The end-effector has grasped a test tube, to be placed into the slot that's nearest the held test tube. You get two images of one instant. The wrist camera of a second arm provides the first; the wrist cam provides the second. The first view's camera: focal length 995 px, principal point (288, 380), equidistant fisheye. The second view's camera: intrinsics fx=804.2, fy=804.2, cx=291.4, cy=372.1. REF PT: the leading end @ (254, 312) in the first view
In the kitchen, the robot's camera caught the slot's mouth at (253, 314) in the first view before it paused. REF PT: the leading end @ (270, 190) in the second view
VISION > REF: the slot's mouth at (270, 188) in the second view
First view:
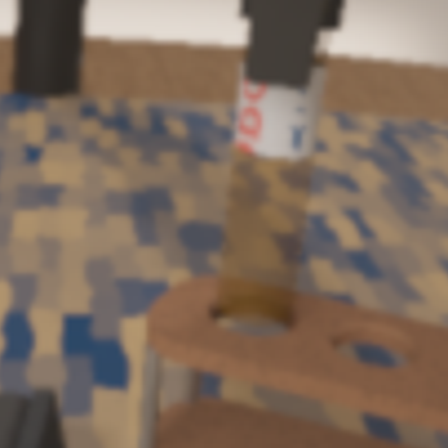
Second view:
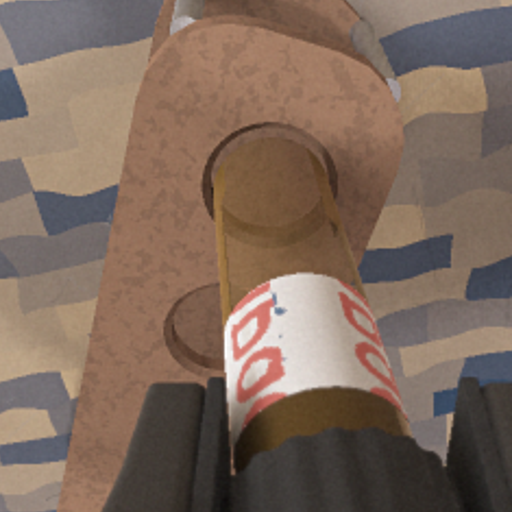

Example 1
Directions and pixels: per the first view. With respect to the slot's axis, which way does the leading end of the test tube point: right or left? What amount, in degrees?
0°
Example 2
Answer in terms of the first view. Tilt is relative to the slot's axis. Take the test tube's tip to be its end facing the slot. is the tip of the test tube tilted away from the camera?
no
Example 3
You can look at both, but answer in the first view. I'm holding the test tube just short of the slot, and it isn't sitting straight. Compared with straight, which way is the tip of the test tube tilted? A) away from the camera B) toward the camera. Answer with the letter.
B
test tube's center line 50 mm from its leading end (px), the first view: (277, 122)
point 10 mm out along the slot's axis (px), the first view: (258, 279)
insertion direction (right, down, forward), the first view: [-0.13, 0.86, 0.49]
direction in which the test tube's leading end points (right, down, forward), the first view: [-0.12, 0.89, 0.44]
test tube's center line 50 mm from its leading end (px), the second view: (306, 368)
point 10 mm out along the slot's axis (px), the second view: (272, 215)
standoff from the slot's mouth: 0.6 mm
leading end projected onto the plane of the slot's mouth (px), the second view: (270, 188)
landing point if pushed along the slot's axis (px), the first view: (253, 314)
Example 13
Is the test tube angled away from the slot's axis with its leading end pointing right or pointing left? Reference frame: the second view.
left
